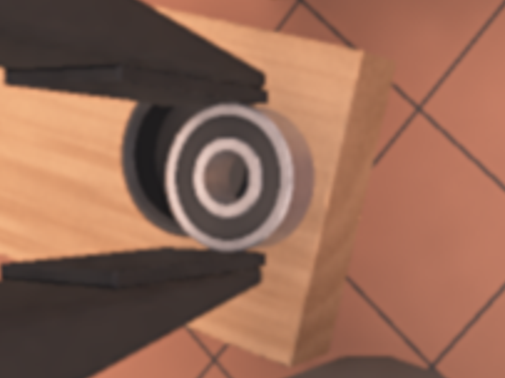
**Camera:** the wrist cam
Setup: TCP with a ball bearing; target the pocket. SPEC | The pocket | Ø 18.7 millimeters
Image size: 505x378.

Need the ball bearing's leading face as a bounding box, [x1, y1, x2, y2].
[193, 106, 314, 248]
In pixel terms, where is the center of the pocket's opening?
(185,153)
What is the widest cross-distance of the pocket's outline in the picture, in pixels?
137
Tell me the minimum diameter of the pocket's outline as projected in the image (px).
113
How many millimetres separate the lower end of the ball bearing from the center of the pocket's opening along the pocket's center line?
3 mm
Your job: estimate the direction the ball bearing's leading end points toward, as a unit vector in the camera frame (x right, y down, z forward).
[0.43, 0.01, 0.90]
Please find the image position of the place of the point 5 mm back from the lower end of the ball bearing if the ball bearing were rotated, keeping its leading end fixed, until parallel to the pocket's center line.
(230,177)
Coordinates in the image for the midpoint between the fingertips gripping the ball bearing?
(216,177)
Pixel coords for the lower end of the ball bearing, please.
(251,177)
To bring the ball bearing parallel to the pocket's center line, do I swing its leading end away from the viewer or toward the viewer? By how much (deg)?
0°
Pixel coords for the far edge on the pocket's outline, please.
(130,152)
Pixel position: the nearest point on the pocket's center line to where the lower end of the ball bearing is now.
(173,153)
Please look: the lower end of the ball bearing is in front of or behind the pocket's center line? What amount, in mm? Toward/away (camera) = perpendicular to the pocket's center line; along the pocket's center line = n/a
12 mm in front
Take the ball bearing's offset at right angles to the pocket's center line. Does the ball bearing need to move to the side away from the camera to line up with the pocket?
Yes
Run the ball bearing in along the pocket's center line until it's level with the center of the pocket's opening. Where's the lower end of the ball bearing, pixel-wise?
(262,177)
